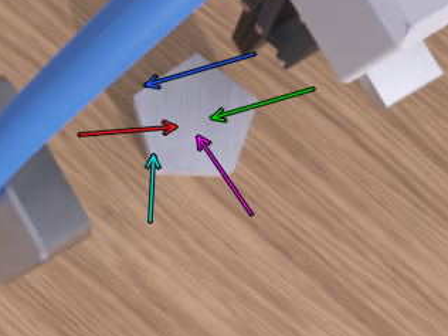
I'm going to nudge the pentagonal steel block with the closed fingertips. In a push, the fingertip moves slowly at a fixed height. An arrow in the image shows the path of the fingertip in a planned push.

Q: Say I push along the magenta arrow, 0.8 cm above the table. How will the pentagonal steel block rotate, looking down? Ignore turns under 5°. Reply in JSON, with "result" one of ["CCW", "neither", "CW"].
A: {"result": "neither"}
